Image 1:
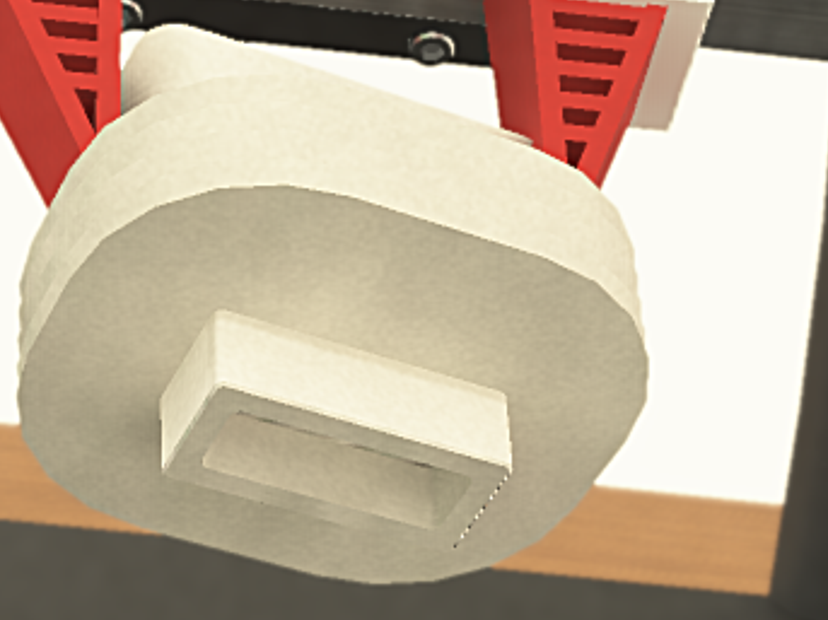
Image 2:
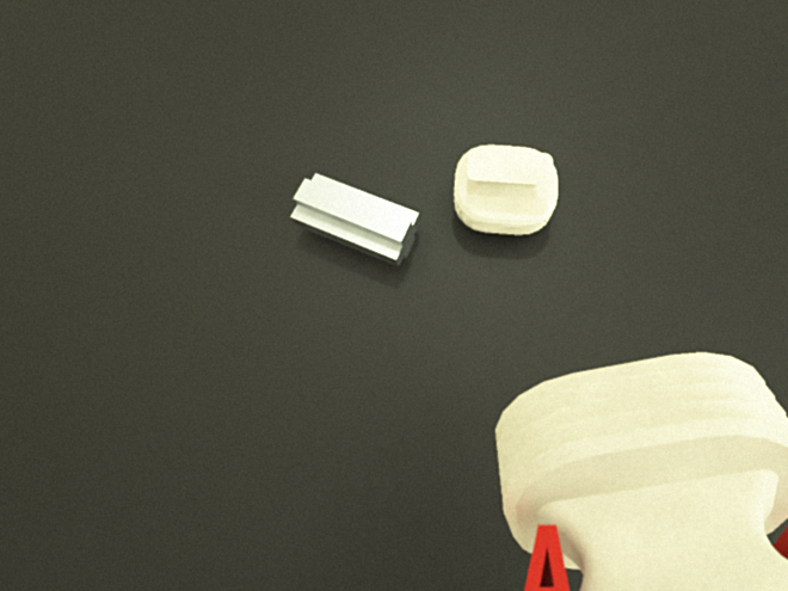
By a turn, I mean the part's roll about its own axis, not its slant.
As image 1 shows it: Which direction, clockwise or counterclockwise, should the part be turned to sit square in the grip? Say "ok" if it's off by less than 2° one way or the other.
counterclockwise
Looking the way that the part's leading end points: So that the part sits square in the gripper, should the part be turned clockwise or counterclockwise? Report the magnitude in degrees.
15° clockwise
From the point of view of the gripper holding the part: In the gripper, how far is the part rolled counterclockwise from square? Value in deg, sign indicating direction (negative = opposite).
15
